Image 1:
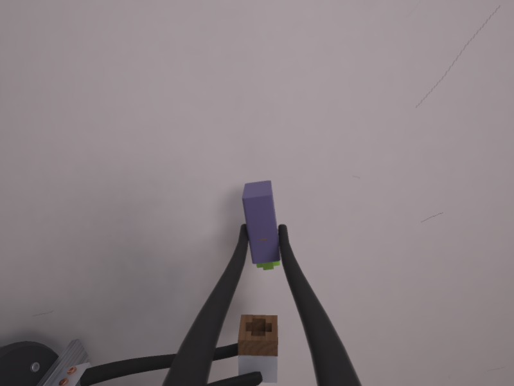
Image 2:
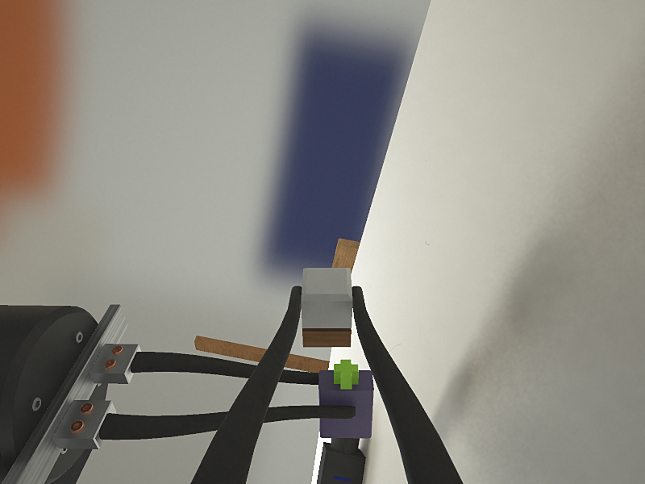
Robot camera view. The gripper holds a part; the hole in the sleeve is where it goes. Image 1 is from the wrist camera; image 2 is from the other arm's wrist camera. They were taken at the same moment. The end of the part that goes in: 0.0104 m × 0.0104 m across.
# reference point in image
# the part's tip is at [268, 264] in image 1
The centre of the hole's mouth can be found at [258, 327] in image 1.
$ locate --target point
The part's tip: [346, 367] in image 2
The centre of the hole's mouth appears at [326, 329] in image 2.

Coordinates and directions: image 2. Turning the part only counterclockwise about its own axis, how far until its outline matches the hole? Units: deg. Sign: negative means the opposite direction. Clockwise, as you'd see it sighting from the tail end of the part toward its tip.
-1
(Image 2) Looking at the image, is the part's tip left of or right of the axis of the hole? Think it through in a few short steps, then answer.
Tip at [346, 367], hole at [326, 329]
Gap along the axis ≈ 27.1 mm
Pushed straight in, it lands at [347, 321]
Its miss has a component of 20.8 px right
Scale that way ≈ 2.64 px/mm
Offset = 20.8 / 2.64 = 7.9 mm
Final answer: right
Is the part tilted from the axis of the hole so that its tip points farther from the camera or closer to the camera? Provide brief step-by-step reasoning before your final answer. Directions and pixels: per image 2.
Tip at [346, 367]
30 mm back along its center line: [345, 418]
If it were straight, that would be at [344, 410]
The difference has a component of 8.6 px closer to the camera
At about 1.99 px/mm, that's 8.6 / 1.99 = 4.3 mm
Its tail end leans asin(4.3 / 30) = 8° that way, so its tip points farther from the camera
Final answer: farther
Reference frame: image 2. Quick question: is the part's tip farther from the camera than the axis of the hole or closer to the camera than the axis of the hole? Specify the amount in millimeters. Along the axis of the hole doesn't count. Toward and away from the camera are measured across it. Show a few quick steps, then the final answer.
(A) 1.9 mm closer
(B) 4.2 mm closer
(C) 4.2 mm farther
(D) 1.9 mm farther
Image 2: tip at [346, 367], hole at [326, 329]
Image 1: tip at [268, 264], hole at [258, 327]
Let g be the gap along the axis, d the offset away from image 2's camera, and s the offset to the right in image 2
s ≈ 7.9 mm
In image 2 it looks 15.7 mm out along the axis: 0.69 g - 0.73 d + 0.02 s = 15.7
In image 1 it looks 4.2 mm across the axis (right is positive): 1.0 d = 4.2
Solving: g = 27.0 mm, d = 4.2 mm
Final answer: C
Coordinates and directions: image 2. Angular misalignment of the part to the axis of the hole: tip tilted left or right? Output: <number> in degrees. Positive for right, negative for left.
-1
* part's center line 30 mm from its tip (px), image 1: [259, 201]
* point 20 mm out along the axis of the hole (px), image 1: [258, 287]
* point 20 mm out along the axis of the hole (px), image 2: [326, 364]
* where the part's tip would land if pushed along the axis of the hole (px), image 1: [267, 315]
